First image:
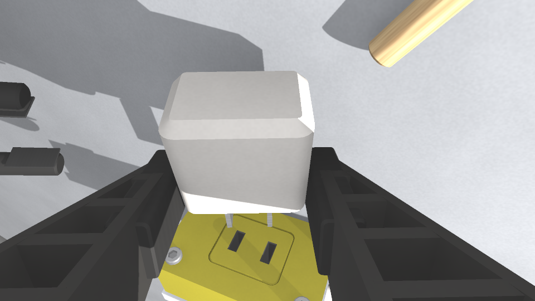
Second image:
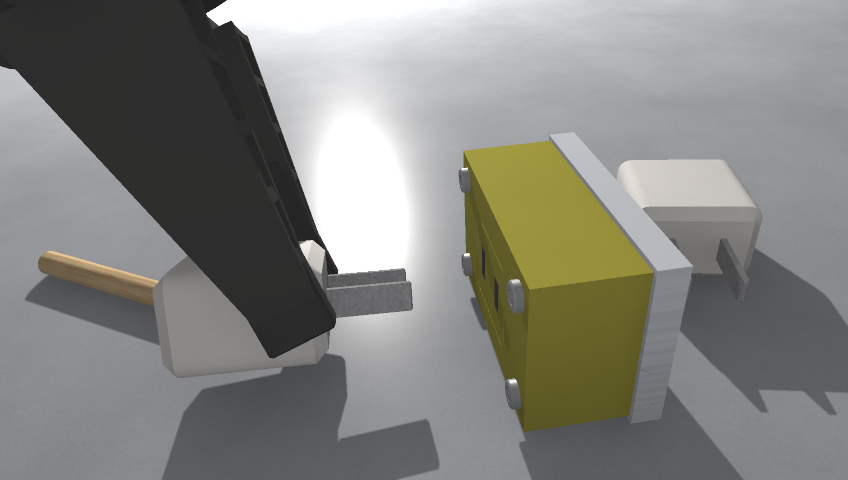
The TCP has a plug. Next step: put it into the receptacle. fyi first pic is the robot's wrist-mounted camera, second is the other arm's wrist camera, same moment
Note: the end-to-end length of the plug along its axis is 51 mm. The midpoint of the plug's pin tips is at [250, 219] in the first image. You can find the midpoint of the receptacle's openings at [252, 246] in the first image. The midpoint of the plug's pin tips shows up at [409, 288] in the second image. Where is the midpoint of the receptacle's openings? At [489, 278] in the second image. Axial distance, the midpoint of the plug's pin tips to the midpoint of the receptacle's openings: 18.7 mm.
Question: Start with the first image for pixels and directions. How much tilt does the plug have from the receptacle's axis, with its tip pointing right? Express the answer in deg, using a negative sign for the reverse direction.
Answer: +1.1
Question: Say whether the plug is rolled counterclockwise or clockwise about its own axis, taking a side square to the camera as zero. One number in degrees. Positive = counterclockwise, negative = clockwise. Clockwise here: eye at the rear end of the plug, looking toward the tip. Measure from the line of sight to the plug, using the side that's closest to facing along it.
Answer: -6.5
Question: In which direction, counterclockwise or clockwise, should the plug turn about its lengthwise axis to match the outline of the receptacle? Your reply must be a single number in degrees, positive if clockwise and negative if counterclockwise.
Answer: +22.1
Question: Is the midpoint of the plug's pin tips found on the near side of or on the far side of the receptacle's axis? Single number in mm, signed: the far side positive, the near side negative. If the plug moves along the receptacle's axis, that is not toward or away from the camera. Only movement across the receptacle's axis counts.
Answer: 0
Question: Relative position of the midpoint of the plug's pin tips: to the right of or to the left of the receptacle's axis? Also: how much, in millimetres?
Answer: 0 mm
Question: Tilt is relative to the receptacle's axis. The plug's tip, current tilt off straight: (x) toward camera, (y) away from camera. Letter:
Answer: y
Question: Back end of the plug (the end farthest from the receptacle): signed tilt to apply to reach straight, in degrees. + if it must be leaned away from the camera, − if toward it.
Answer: 2.5°
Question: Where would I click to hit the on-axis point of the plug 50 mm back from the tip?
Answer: [238, 98]
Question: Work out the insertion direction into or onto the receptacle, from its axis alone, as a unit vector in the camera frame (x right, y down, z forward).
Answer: [-0.01, 0.72, 0.70]
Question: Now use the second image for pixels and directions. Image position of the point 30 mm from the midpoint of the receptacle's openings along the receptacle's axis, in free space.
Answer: [359, 296]
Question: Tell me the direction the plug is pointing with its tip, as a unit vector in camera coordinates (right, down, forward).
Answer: [0.99, -0.08, 0.11]
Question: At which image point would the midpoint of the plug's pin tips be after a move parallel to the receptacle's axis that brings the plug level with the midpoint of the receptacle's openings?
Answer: [489, 277]
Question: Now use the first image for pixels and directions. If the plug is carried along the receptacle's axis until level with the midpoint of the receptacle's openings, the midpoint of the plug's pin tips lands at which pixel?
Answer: [251, 247]
